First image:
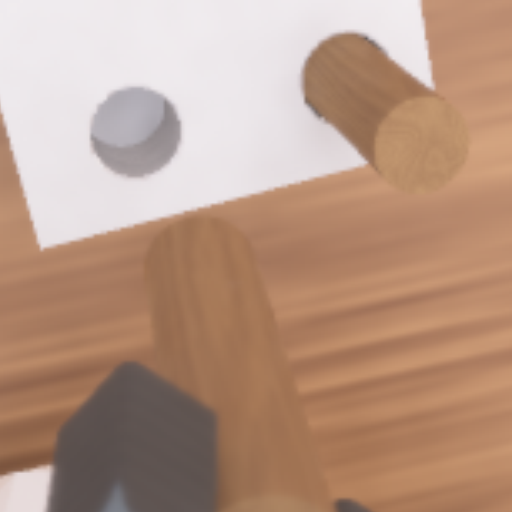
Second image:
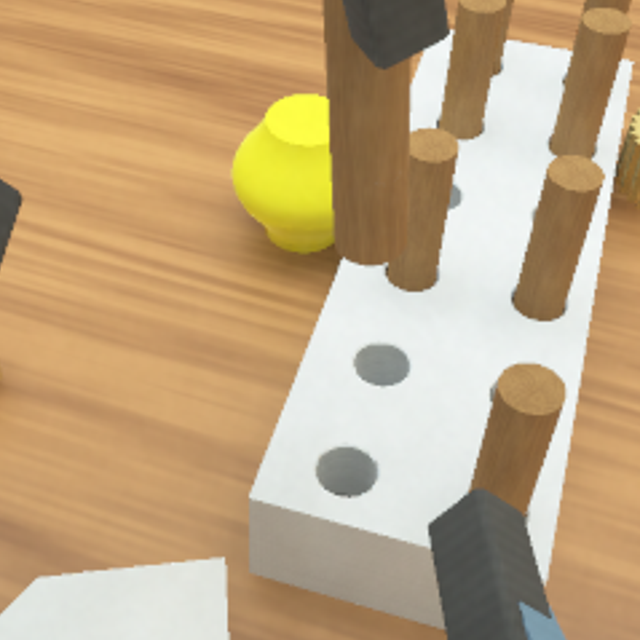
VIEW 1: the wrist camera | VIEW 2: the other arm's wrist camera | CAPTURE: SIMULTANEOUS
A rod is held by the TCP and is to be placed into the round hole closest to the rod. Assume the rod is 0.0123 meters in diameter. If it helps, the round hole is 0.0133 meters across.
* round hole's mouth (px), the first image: (136, 133)
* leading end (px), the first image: (200, 269)
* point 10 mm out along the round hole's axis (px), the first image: (144, 150)
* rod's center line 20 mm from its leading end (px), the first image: (218, 348)
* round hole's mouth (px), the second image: (346, 470)
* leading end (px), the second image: (370, 240)
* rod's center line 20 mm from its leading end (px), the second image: (369, 147)
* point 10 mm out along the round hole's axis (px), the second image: (349, 442)
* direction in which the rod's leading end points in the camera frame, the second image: [0.10, 0.64, 0.76]
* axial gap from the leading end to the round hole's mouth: 66.0 mm
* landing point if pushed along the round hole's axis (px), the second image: (345, 465)
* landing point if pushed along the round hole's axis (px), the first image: (131, 127)
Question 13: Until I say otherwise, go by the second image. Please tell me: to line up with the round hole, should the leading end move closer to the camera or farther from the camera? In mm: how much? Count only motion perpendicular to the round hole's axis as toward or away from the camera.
1.1 mm closer
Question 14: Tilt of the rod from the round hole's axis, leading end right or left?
right
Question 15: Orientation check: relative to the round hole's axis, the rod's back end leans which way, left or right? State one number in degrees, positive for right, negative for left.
-5
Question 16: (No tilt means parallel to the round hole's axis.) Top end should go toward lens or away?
away
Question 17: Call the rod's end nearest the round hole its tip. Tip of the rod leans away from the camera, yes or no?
Yes
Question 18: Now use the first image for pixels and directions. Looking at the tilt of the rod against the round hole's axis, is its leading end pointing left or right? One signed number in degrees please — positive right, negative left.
4
